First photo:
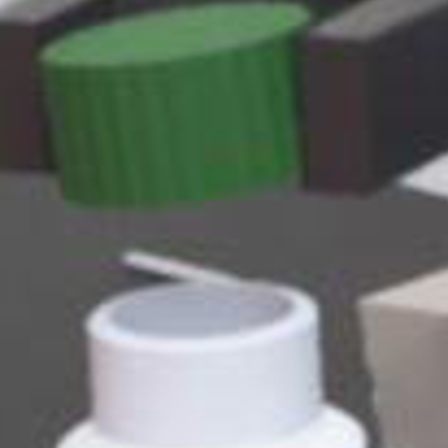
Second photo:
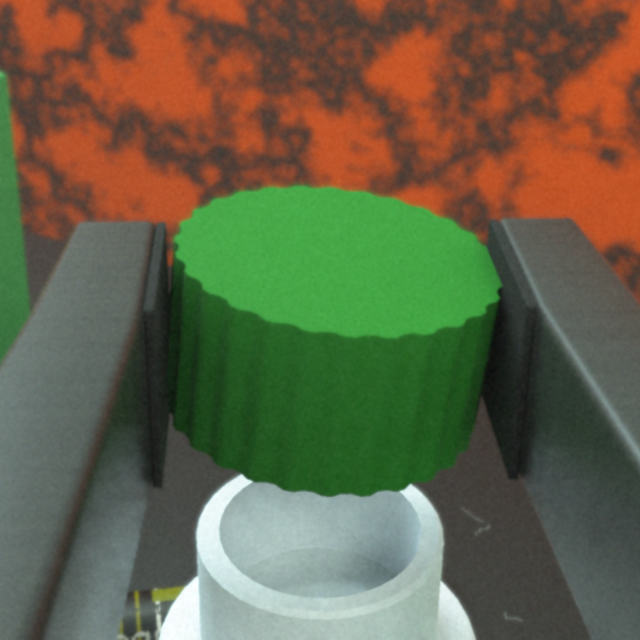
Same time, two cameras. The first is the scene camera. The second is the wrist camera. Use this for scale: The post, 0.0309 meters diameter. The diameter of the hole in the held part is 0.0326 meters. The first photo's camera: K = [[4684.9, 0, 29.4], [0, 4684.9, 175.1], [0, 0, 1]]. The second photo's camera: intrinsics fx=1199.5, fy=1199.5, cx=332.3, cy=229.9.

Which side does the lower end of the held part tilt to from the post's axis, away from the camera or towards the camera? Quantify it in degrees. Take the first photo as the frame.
towards, 3 degrees
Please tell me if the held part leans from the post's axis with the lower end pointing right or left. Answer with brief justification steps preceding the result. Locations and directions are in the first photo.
Lower end at (196, 174)
10 mm back along its center line: (185, 101)
If it were straight, that would be at (192, 101)
The difference has a component of 6.6 px left
At about 7.49 px/mm, that's 6.6 / 7.49 = 0.9 mm
Its top leans asin(0.9 / 10) = 5° that way, so its lower end points right
Answer: right
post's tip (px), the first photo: (201, 311)
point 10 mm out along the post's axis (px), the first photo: (197, 240)
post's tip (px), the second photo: (320, 526)
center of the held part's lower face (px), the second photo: (319, 398)
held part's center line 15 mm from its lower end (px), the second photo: (335, 287)
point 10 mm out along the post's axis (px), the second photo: (321, 461)
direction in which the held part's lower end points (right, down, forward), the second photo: [-0.12, 0.90, 0.42]
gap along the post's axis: 19.2 mm
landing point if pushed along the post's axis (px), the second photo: (317, 528)
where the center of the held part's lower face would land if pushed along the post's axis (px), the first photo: (205, 311)
